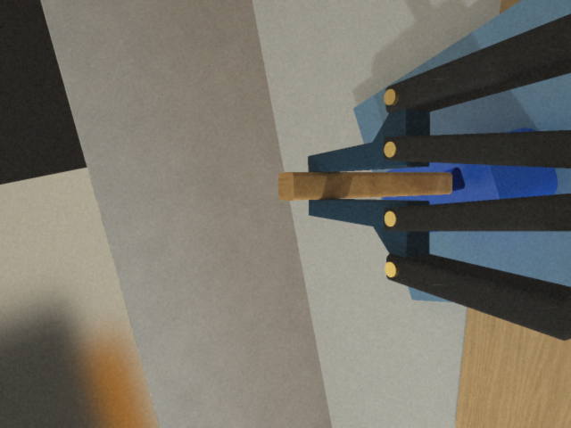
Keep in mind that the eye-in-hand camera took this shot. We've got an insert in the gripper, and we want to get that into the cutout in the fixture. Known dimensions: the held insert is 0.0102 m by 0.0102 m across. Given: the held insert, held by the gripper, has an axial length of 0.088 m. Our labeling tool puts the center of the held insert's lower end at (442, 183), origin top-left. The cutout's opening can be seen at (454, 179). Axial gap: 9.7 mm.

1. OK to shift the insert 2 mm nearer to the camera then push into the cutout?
No. That move goes the wrong way. Tilt the insert's tail end 11° toward the bottom of the picture and 8° further from the camera, pivoting on its tip. Turn it 12° anticlockwise, as seen from its tail end. Move the insert 2 mm further from the camera. Then guide it straight in.
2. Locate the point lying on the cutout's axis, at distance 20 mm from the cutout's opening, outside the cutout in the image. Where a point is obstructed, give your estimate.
(423, 189)
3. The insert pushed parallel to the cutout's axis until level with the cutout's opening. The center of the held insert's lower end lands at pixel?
(457, 178)
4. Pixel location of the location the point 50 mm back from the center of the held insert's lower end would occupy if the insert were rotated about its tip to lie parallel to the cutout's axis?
(358, 210)
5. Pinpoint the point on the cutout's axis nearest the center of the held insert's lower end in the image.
(439, 184)
